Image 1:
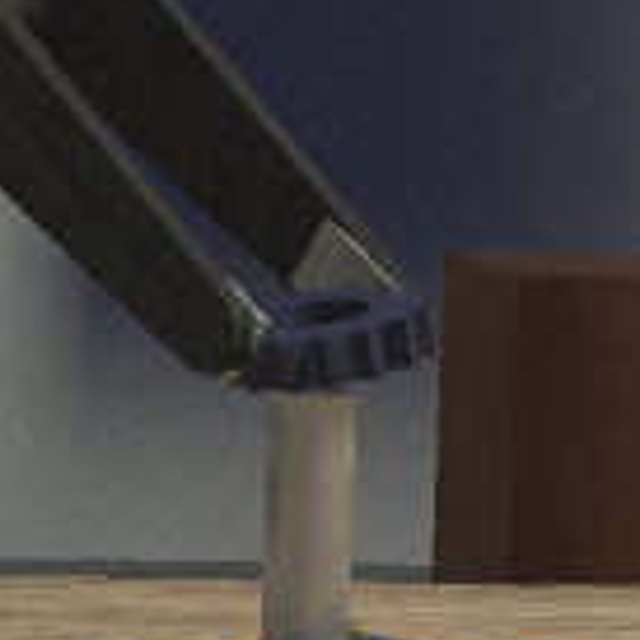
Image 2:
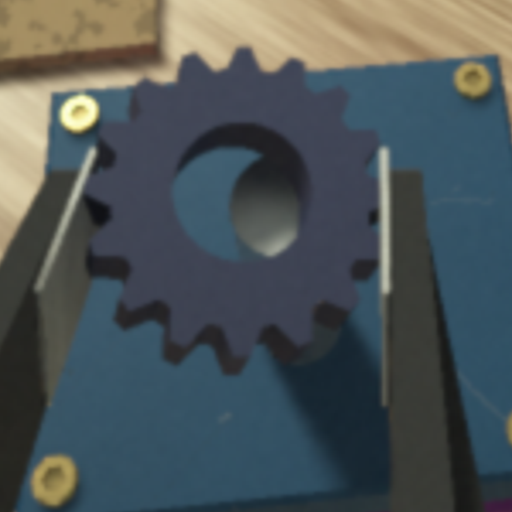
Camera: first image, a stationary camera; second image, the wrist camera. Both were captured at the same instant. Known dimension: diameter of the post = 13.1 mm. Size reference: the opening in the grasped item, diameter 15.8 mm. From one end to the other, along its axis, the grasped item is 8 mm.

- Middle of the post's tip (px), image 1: [312, 392]
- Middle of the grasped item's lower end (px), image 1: [325, 361]
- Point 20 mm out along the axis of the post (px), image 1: [317, 261]
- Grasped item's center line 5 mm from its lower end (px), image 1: [320, 329]
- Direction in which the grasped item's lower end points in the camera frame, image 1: [0.19, 0.96, 0.20]
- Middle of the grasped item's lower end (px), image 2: [233, 213]
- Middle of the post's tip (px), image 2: [283, 202]
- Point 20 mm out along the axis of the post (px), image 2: [273, 130]
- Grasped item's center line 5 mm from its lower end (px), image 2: [239, 197]
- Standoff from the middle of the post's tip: 4 mm
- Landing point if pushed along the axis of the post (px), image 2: [236, 226]
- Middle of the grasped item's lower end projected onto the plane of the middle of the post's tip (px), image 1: [324, 388]

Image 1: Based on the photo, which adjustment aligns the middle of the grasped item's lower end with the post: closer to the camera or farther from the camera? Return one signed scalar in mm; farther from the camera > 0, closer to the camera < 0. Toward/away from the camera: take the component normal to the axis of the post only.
-6

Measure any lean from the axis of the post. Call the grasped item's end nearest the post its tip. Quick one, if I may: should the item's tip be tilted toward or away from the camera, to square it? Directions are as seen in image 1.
Toward

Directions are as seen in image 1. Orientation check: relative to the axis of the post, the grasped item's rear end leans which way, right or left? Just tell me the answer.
Left

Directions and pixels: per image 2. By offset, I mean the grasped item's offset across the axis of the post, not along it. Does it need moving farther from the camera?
Yes.
